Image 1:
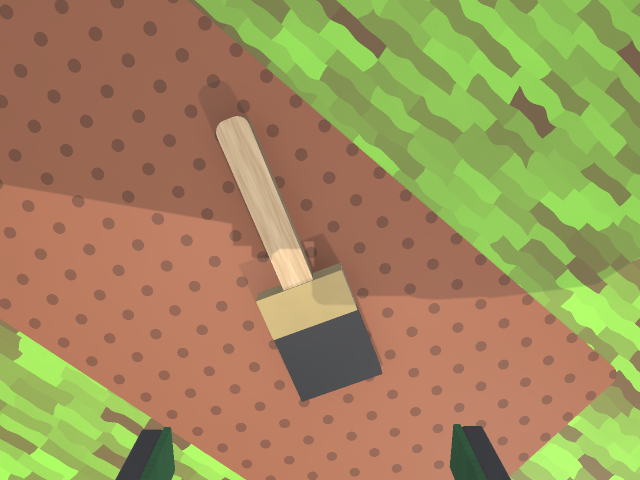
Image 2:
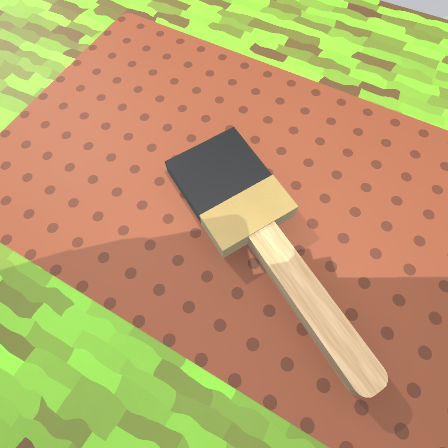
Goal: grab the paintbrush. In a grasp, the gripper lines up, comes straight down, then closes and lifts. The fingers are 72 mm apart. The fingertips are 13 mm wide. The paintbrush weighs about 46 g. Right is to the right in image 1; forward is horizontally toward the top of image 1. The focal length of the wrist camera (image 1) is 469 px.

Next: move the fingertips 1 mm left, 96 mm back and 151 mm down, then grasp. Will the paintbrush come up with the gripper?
No.

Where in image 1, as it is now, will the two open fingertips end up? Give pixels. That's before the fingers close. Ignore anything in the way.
[253, 412] and [368, 411]
